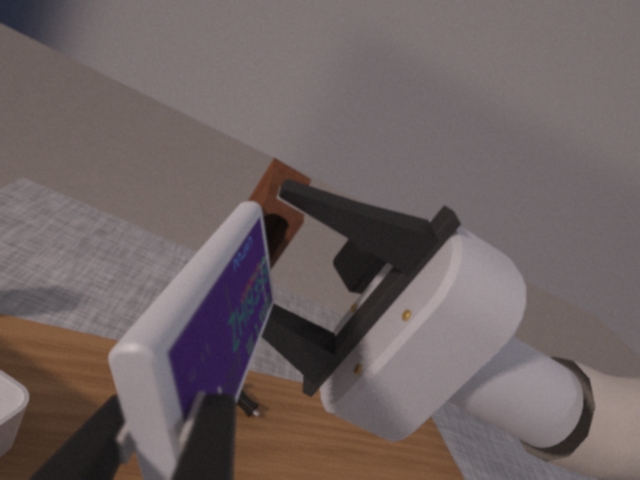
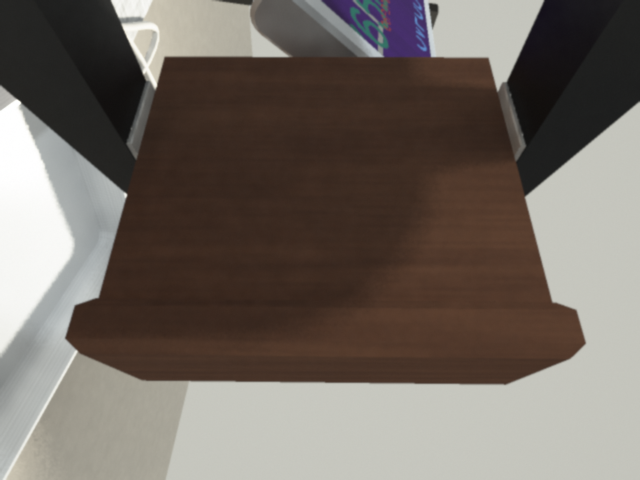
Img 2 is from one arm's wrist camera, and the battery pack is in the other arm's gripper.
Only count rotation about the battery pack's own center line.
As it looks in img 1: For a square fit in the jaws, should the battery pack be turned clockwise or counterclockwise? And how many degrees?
clockwise, 6°

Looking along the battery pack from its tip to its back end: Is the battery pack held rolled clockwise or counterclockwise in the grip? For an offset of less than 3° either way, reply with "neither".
clockwise
